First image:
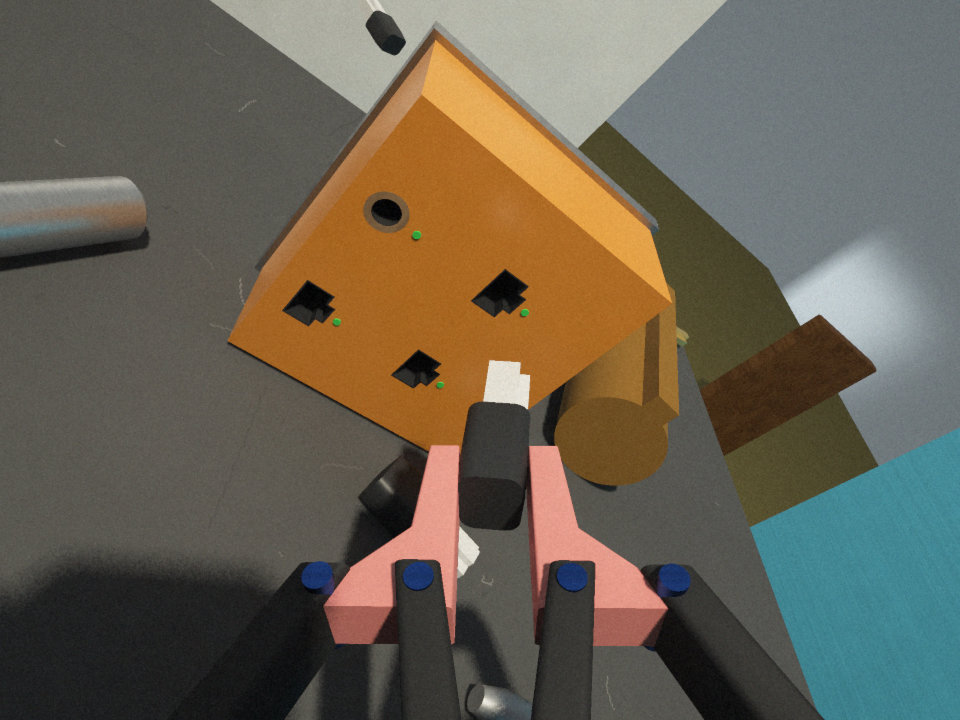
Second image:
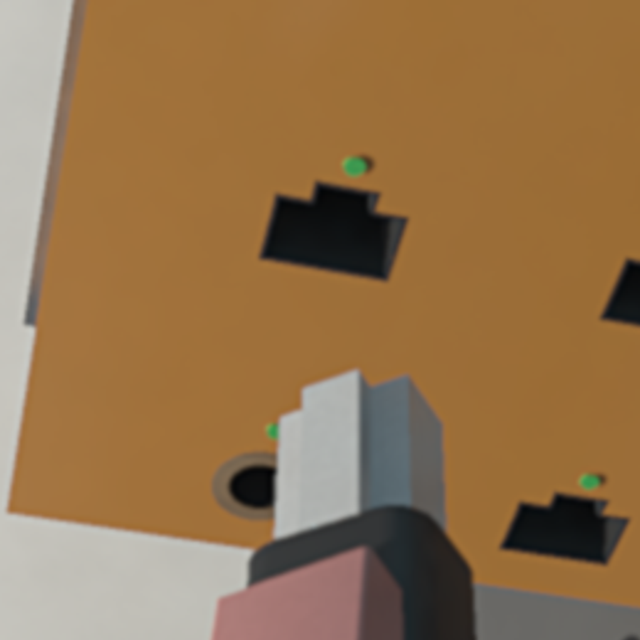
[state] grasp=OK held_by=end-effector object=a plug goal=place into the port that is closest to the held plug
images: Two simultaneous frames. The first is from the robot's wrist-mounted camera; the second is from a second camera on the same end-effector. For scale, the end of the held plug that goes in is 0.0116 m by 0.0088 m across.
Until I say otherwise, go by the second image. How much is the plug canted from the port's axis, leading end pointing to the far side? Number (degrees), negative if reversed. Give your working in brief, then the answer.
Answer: Leading end at (361, 418)
10 mm back along its center line: (361, 513)
If it were straight, that would be at (365, 504)
The difference has a component of 8.9 px to the far side
At about 9.01 px/mm, that's 8.9 / 9.01 = 1.0 mm
Its tail end leans asin(1.0 / 10) = 6° that way, so its leading end points to the near side
So: -6
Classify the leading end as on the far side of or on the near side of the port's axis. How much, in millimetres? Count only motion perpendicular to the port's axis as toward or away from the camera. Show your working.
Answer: The second image: leading end at (361, 418), port at (332, 238)
The first image: leading end at (504, 381), port at (499, 293)
Let g be the gap along the axis, d the offset away from the second image's camera, and s the offset to the right in the second image
s ≈ 1.9 mm
In the second image it looks 14.8 mm out along the axis: 0.59 g + 0.8 d - 0.01 s = 14.8
In the first image it looks 19.0 mm out along the axis: 0.6 g - 0.34 d + 0.72 s = 19.0
Solving: g = 28.1 mm, d = -2.2 mm
So: 2.2 mm to the near side
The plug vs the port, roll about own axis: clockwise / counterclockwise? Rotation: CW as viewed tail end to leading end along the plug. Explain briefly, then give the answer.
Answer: Across its leading end, its midline runs from (299, 438) to (425, 396)
Matched to the port, that would run from (292, 406) to (429, 429)
So it's rolled about 41° counterclockwise
So: Counterclockwise
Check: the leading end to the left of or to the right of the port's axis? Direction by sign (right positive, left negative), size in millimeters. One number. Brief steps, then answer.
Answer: Leading end at (361, 418), port at (332, 238)
Gap along the axis ≈ 28.2 mm
Pushed straight in, it lands at (351, 216)
Its miss has a component of 19.9 px right
Scale that way ≈ 10.53 px/mm
Offset = 19.9 / 10.53 = 1.9 mm
So: 1.9
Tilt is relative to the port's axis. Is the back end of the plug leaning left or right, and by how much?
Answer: Left, 2°
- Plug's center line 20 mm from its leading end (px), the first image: (496, 447)
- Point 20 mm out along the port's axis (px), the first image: (498, 347)
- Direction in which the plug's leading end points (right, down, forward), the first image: [0.11, -0.62, 0.78]
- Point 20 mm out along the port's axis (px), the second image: (337, 375)
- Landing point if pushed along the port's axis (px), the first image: (504, 302)
